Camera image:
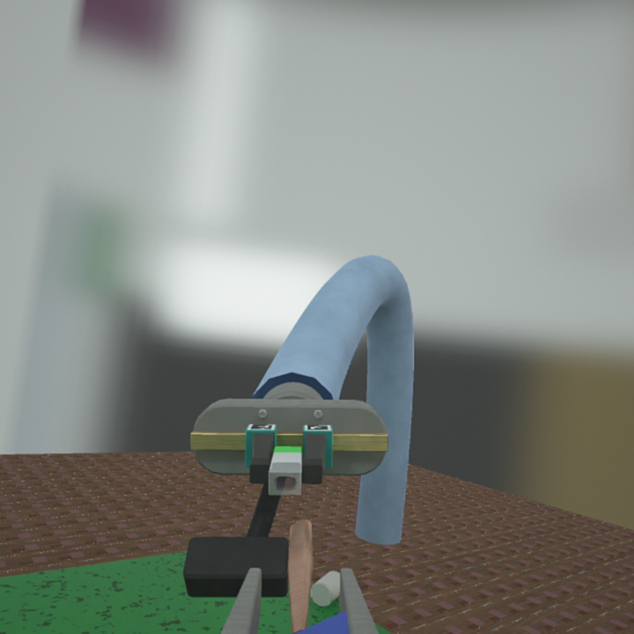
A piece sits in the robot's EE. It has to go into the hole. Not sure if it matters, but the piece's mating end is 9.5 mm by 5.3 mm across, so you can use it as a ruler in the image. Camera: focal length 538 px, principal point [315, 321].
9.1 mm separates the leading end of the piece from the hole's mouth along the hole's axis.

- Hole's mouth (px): [285, 483]
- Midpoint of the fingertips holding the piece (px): [300, 588]
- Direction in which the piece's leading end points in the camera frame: [-0.02, 0.00, 1.00]
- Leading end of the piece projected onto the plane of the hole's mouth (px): [301, 516]

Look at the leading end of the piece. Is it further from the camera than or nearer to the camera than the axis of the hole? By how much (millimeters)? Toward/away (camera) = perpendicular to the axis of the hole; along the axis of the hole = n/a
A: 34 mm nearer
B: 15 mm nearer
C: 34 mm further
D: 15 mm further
D

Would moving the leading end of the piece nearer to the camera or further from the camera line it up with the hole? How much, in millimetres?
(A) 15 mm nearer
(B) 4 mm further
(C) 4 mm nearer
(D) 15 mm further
A

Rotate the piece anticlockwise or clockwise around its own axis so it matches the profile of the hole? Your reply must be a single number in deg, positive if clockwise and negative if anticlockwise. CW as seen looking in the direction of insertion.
+24

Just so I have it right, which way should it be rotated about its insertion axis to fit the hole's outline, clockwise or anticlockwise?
Clockwise

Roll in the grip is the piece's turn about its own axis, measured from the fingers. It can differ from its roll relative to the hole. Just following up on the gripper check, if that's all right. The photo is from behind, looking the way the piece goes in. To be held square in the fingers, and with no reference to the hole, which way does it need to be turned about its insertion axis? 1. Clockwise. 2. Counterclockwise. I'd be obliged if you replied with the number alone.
1

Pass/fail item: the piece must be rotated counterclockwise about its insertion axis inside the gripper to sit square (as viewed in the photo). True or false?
False

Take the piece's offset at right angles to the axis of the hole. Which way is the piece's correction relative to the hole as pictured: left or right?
Left

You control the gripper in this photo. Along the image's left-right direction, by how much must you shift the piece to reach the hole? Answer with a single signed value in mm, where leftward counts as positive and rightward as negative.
+8 mm
